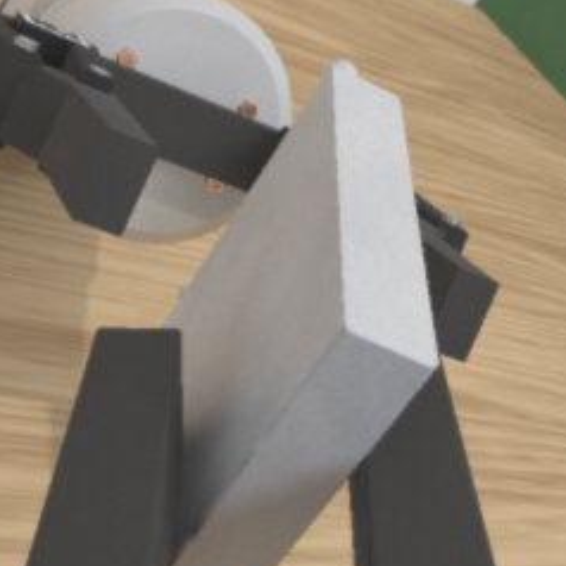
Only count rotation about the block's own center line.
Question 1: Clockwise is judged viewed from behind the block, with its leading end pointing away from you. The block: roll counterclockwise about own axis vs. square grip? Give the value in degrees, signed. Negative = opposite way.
-27.8

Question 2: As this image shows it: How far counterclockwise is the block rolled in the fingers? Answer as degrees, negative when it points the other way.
-27.8
